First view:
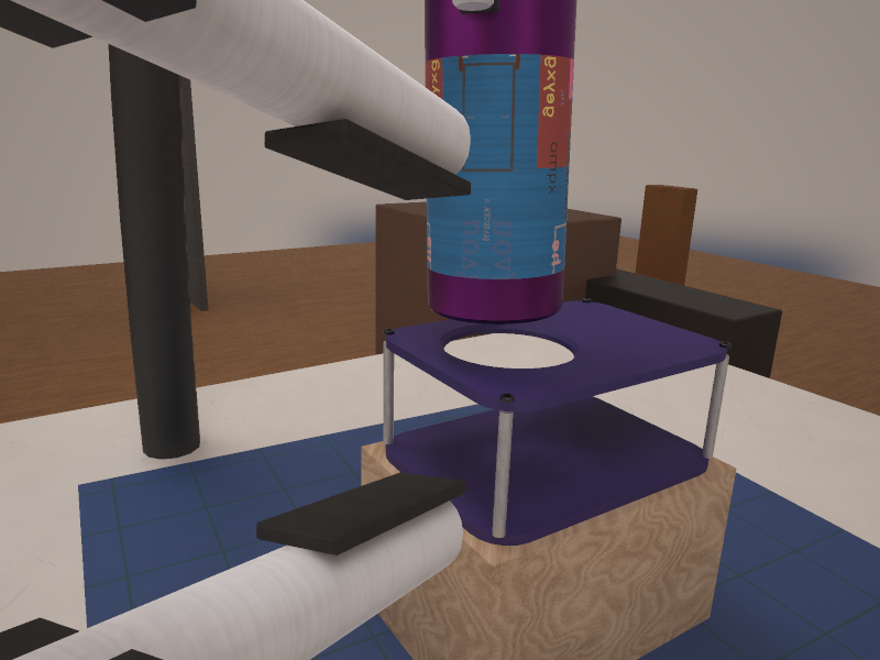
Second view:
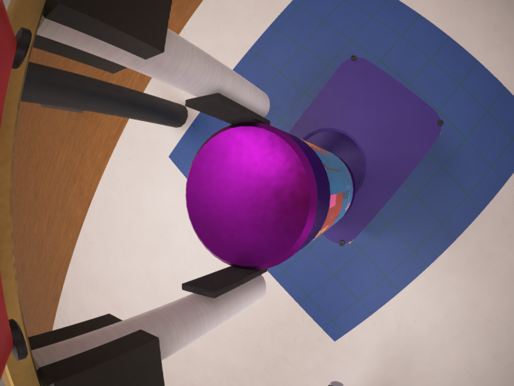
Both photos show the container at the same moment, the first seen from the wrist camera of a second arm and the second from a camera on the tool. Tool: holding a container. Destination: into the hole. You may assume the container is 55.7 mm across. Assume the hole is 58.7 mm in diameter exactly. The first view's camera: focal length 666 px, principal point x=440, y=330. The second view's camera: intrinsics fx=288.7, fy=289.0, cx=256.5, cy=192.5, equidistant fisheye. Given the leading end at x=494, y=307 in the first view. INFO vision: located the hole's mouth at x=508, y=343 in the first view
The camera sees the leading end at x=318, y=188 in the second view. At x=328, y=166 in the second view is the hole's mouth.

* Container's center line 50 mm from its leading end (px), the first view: x=496, y=184
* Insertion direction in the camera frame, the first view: [-0.03, 0.95, 0.30]
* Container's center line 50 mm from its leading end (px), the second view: x=298, y=190
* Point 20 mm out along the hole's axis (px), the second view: x=323, y=164
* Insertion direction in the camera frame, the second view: [0.40, -0.05, 0.91]
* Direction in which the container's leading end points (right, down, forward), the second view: [0.44, -0.04, 0.90]
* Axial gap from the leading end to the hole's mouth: 21 mm
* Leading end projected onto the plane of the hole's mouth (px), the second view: x=323, y=187
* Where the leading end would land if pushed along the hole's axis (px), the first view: x=492, y=354

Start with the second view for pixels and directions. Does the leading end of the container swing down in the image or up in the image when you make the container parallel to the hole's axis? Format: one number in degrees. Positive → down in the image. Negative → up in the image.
0

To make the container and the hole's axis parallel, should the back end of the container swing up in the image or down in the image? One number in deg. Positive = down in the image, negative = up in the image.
0

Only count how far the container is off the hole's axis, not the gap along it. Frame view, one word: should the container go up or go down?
up

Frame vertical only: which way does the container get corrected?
Toward the top
